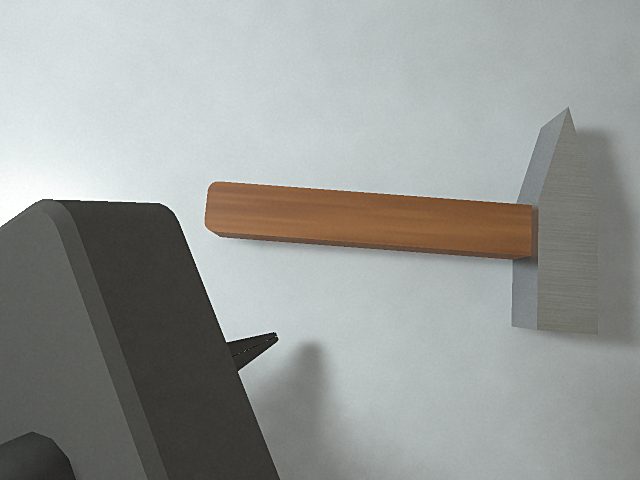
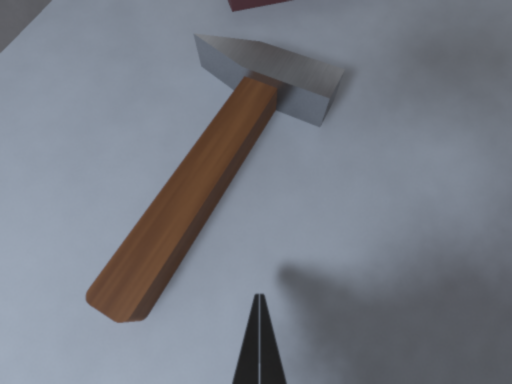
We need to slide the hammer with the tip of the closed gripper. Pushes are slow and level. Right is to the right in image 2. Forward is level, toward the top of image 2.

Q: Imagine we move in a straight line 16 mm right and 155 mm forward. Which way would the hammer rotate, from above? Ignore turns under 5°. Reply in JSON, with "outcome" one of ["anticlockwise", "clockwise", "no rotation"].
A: {"outcome": "anticlockwise"}

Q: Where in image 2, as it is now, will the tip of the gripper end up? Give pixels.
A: (280, 63)

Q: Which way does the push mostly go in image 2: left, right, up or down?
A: up

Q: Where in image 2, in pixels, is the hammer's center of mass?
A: (268, 86)

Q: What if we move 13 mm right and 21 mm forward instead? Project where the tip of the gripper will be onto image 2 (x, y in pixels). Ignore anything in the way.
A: (284, 253)
